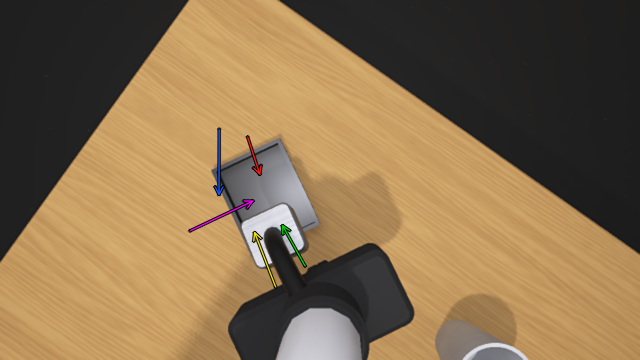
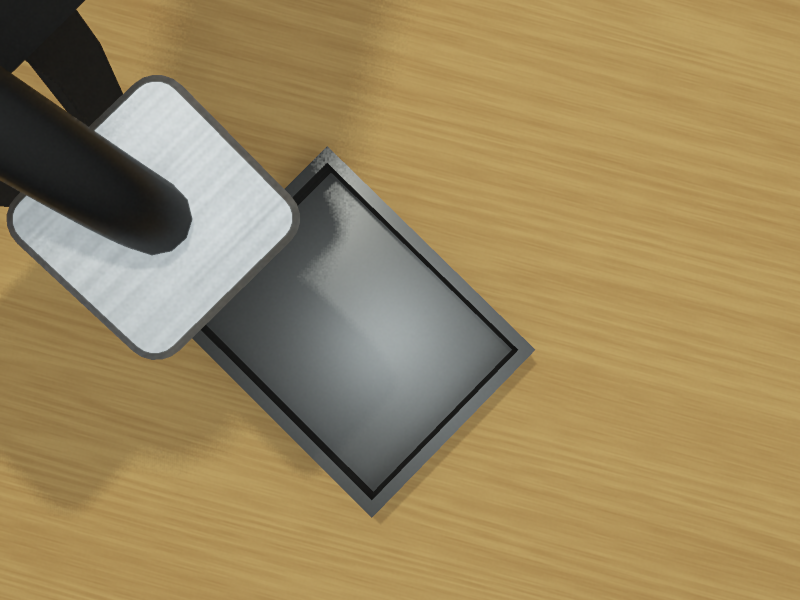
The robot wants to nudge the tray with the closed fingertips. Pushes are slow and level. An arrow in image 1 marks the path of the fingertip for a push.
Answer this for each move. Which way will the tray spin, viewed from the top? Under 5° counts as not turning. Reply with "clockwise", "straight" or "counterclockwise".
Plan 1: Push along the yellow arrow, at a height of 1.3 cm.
clockwise
